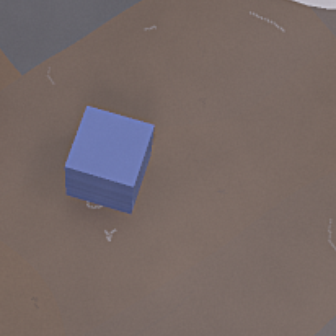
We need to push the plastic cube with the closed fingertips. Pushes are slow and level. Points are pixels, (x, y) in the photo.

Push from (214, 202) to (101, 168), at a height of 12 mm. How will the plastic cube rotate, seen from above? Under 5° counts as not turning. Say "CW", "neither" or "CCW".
CW
